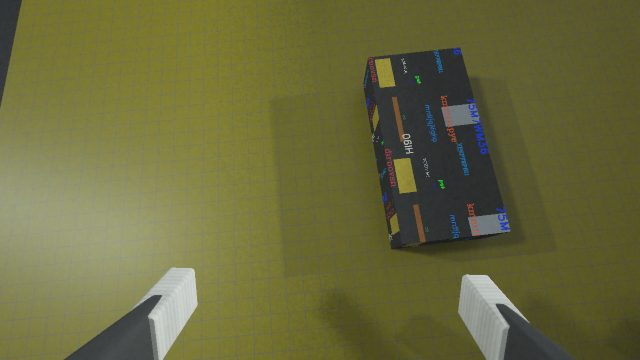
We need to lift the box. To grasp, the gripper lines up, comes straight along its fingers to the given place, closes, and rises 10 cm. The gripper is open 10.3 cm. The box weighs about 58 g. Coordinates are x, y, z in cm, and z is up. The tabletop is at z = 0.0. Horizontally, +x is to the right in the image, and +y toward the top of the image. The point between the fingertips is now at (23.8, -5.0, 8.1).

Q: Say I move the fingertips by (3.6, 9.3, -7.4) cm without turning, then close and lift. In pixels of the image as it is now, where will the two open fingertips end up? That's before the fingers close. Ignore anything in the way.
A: (303, 142) and (455, 144)

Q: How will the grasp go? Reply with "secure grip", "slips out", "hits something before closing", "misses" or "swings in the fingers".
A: hits something before closing

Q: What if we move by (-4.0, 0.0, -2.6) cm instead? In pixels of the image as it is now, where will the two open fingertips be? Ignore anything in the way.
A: (133, 286) and (352, 291)

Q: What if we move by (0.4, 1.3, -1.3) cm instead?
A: (218, 256) and (453, 261)

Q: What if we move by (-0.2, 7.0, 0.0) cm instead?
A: (207, 125) and (435, 128)

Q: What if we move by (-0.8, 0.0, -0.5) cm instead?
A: (182, 287) and (434, 293)

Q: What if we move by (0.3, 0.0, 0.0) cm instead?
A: (203, 287) and (467, 294)

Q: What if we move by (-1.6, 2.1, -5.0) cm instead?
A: (205, 245) and (391, 250)
